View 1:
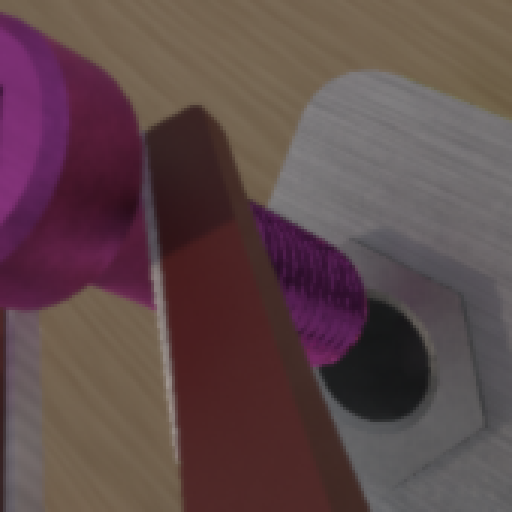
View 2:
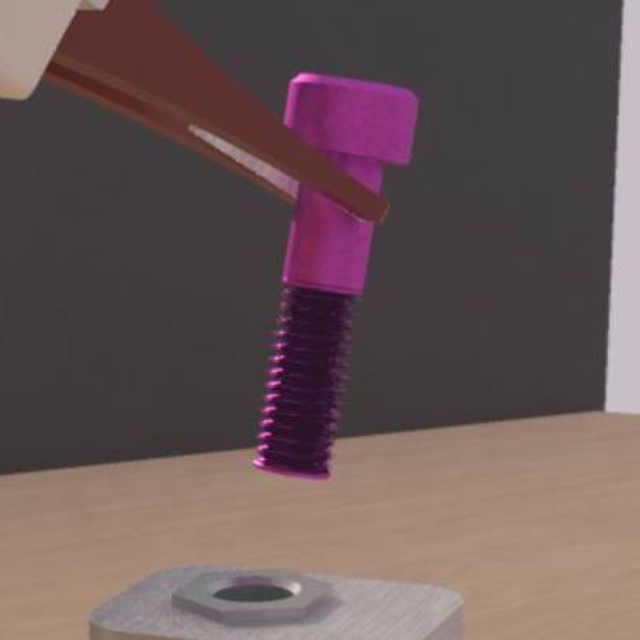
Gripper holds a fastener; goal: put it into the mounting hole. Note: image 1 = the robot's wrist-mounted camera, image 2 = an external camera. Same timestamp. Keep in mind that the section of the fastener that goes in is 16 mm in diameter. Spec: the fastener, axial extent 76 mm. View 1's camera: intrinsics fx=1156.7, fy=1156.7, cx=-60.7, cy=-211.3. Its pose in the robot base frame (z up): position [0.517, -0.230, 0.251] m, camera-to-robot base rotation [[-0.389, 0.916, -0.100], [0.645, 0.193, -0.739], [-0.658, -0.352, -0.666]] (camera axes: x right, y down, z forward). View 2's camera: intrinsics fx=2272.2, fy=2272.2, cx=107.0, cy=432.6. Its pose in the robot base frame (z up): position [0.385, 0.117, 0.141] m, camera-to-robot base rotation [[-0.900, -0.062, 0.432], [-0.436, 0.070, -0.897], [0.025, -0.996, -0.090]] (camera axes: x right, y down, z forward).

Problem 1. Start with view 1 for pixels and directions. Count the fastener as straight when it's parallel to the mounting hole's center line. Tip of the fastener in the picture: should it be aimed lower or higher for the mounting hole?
higher
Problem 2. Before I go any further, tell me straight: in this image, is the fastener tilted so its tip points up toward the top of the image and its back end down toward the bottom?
No
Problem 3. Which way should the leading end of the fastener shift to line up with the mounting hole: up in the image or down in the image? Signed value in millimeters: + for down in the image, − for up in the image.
7.8
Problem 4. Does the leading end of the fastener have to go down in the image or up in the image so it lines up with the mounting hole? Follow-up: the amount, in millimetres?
7.8 mm down
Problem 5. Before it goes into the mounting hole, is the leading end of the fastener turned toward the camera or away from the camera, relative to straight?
toward
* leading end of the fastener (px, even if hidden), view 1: [311, 300]
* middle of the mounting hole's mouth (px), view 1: [368, 359]
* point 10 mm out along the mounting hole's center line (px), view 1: [347, 362]
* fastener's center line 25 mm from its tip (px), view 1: [218, 259]
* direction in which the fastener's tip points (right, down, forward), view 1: [0.63, 0.47, 0.62]
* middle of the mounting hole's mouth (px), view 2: [253, 589]
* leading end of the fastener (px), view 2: [291, 472]
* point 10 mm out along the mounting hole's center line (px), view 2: [252, 540]
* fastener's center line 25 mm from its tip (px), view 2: [312, 346]
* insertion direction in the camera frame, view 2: [0.03, 0.98, 0.21]
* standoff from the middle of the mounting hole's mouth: 23.5 mm
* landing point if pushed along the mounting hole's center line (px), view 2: [293, 587]
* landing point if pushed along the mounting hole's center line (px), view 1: [363, 299]
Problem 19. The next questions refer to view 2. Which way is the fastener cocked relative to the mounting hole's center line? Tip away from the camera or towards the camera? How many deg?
7 deg towards
